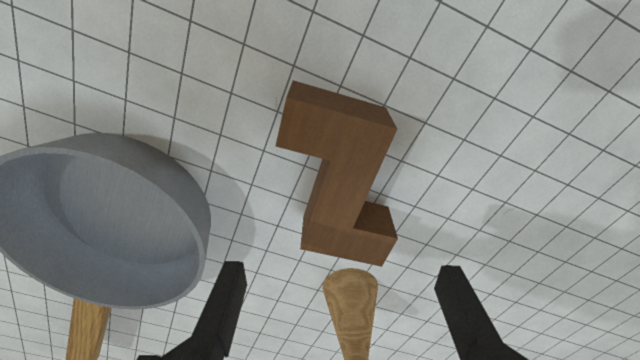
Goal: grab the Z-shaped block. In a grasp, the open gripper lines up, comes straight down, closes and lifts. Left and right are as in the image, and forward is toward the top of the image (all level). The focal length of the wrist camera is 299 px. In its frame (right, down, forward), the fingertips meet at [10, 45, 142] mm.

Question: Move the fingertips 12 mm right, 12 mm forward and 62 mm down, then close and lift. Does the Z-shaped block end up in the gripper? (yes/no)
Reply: yes

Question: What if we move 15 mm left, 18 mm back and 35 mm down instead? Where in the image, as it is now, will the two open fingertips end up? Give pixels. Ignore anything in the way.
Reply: [237, 246] and [387, 249]

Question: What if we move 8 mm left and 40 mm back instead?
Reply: [239, 322] and [406, 325]

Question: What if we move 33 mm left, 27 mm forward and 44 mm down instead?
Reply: [197, 176] and [361, 178]

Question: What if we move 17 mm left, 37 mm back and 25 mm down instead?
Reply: [236, 281] and [384, 284]

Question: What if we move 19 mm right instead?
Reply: [284, 273] and [476, 277]

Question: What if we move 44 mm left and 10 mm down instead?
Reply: [163, 256] and [343, 259]

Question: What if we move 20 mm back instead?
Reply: [250, 300] and [428, 303]
